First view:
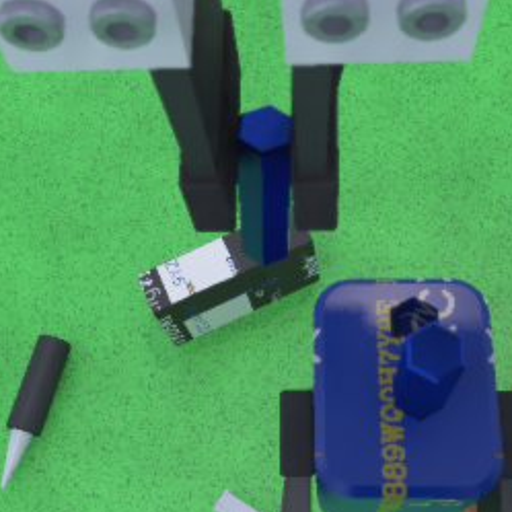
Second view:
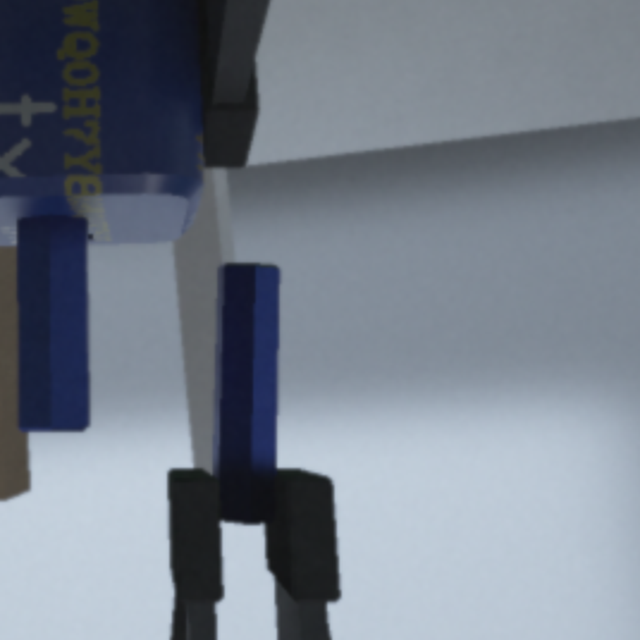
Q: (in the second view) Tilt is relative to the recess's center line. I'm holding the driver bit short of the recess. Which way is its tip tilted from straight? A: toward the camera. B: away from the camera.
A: A
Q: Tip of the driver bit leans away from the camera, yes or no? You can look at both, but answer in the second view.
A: No
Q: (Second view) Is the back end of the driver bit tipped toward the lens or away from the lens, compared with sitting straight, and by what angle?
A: Away from the lens, 4°
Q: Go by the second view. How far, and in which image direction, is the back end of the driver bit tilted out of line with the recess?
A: 4° to the left
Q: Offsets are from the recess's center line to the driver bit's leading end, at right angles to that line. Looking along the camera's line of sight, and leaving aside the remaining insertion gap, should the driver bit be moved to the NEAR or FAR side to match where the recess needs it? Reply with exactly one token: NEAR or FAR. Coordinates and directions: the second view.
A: NEAR
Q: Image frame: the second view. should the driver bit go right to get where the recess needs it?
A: no
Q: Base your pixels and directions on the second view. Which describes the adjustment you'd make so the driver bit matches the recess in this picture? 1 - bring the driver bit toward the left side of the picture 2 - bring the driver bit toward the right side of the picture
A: 1
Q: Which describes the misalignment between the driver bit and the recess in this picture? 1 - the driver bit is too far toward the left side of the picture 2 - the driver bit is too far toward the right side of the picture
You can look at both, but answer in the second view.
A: 2
